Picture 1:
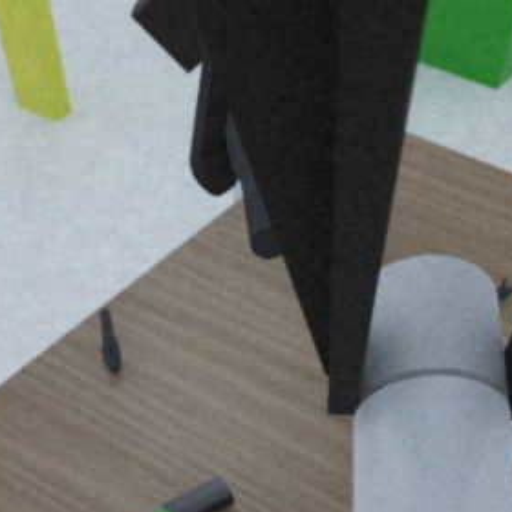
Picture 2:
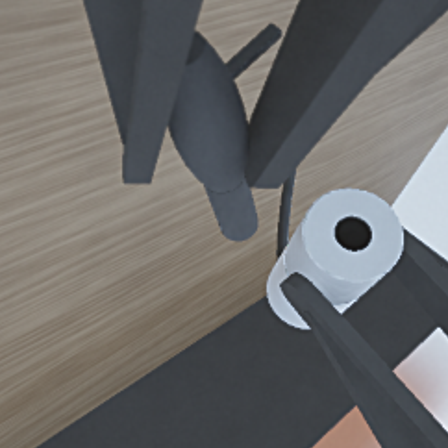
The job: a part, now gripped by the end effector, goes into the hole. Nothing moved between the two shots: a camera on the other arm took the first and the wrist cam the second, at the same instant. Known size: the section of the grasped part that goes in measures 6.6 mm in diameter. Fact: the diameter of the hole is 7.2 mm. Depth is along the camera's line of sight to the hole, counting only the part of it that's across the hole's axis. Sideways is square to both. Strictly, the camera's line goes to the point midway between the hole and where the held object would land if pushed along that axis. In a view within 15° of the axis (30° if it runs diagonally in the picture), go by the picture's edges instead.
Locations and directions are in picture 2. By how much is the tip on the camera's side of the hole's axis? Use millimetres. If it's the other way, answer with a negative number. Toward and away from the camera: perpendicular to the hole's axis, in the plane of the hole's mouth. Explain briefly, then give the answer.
Picture 2: tip at [239, 224], hole at [353, 233]
Picture 1: tip at [269, 243], hole at [424, 305]
Let g be the gap along the axis, d the offset away from picture 2's camera, and s the offset to the right in picture 2
s ≈ -18.7 mm
In picture 2 it looks -10.1 mm out along the axis: 0.43 g + 0.89 d + 0.13 s = -10.1
In picture 1 it looks 12.8 mm out along the axis: 0.76 g - 0.31 d + 0.58 s = 12.8
Solving: g = 23.1 mm, d = -19.8 mm
Answer: 19.8
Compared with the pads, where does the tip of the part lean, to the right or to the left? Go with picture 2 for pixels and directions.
right
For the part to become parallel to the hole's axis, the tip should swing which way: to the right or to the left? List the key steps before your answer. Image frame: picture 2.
Tip at [239, 224]
30 mm back along its center line: [213, 142]
If it were straight, that would be at [268, 144]
The difference has a component of 48.1 px to the left
At about 7.44 px/mm, that's 48.1 / 7.44 = 6.5 mm
Its rear end leans asin(6.5 / 30) = 13° that way, so its tip points to the right
Answer: left
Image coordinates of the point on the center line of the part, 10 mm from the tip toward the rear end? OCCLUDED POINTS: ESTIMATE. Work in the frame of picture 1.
[263, 211]
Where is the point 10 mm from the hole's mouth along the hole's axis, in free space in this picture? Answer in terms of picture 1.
[422, 254]
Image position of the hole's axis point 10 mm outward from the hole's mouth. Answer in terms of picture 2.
[367, 215]
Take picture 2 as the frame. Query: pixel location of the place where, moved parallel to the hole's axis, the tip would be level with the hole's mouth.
[224, 264]
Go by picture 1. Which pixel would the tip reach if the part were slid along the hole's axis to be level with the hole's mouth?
[261, 351]
